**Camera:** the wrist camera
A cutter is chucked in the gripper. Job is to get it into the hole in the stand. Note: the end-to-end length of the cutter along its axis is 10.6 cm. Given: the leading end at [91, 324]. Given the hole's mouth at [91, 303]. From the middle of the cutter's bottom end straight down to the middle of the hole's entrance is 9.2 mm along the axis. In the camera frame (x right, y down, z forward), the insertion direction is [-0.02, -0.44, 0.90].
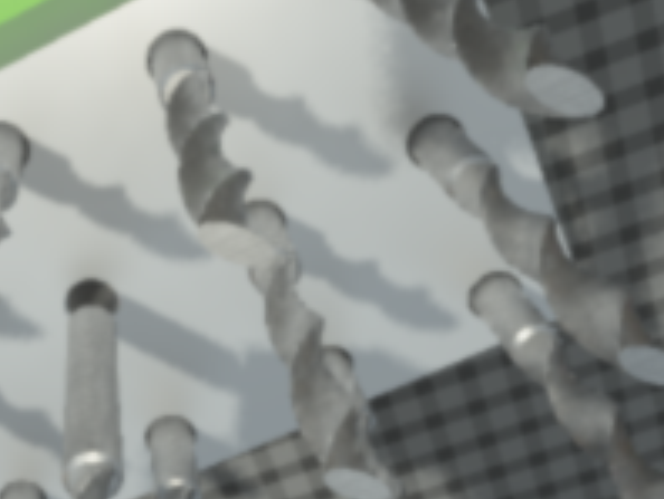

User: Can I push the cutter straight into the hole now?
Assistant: Yes. It's lined up and straight, so slide it straight in.
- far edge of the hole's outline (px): [91, 325]
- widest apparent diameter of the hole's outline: 51 px
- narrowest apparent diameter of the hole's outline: 45 px
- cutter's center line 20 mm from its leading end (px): [92, 381]
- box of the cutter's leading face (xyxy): [72, 308, 110, 341]
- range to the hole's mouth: 19.9 cm
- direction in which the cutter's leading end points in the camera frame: [-0.02, -0.44, 0.90]
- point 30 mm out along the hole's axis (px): [91, 384]
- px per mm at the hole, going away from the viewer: 4.6
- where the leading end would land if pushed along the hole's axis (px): [91, 302]
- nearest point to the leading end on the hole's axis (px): [91, 326]
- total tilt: 0 deg
